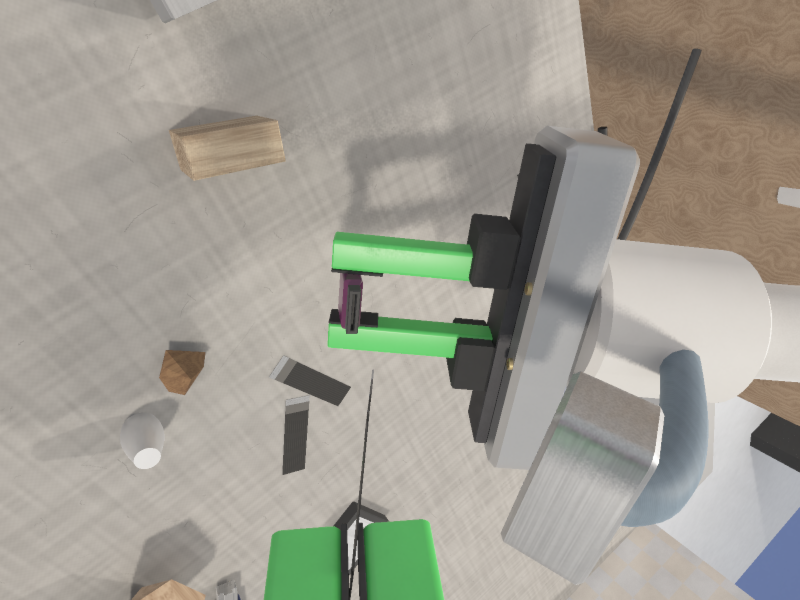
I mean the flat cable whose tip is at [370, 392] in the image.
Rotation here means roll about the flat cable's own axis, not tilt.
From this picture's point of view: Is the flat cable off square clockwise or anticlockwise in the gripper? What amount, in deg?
clockwise, 6°

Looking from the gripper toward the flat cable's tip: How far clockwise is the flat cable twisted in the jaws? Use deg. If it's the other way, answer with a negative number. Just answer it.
6

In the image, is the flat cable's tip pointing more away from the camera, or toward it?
away
